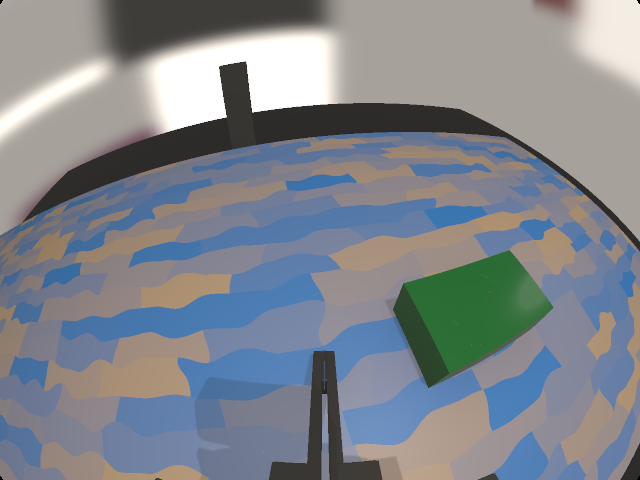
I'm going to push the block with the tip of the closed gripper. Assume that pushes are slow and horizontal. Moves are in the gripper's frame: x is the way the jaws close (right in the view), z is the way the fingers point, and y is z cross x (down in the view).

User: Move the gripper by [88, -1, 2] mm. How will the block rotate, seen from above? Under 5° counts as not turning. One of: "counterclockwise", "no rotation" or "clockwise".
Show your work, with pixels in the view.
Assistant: The push goes from [324, 356] to [462, 338].
In the view, it goes mostly right.
The center of mass is at [479, 311]. Projected to the push's height, it's at [474, 317].
The push's line passes below the center of mass.
Pushing right, below the center of mass, turns it counterclockwise.
Answer: counterclockwise
